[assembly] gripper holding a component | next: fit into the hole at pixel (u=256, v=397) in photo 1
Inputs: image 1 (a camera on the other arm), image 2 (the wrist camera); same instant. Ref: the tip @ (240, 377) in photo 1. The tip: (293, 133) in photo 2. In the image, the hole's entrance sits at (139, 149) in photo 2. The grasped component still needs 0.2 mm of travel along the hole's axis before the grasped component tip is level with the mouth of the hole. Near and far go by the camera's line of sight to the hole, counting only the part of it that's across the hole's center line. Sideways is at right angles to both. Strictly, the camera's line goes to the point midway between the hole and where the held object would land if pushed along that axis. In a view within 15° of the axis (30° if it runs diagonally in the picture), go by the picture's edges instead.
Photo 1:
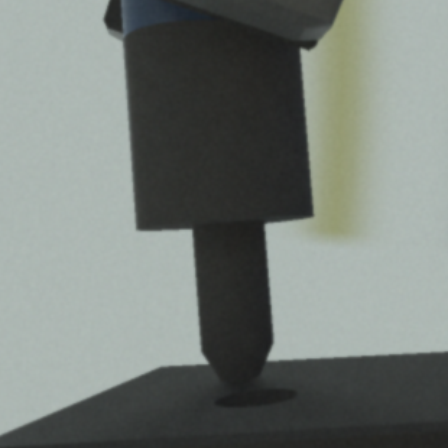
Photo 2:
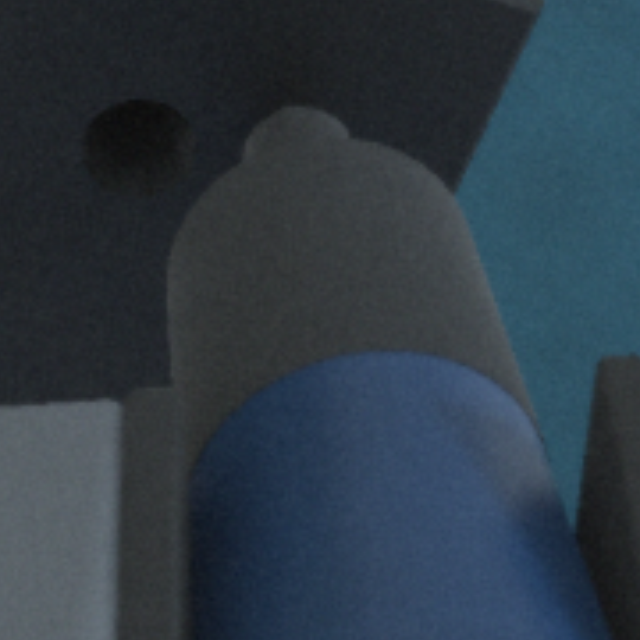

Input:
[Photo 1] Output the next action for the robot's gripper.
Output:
Tilt the component's back end 3° to the right, pivoting on its tip. Shift the component 1 mm to the right and 9 mm nearer to the camera. Then slide it straight in.

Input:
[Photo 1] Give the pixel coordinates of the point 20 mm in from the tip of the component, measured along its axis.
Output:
(224, 161)

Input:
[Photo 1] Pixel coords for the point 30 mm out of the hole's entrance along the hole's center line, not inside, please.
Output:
(247, 31)

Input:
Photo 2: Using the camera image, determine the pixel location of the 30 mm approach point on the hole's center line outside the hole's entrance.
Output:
(135, 548)

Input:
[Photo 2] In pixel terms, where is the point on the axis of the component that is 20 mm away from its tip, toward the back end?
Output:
(335, 345)

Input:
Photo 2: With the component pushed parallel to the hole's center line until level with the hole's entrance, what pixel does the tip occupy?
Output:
(292, 130)

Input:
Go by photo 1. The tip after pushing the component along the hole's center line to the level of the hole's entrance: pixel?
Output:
(240, 380)

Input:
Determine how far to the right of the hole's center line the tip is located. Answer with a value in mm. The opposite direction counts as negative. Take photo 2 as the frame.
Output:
9

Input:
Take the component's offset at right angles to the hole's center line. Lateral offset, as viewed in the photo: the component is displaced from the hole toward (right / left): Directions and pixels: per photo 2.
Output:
Right
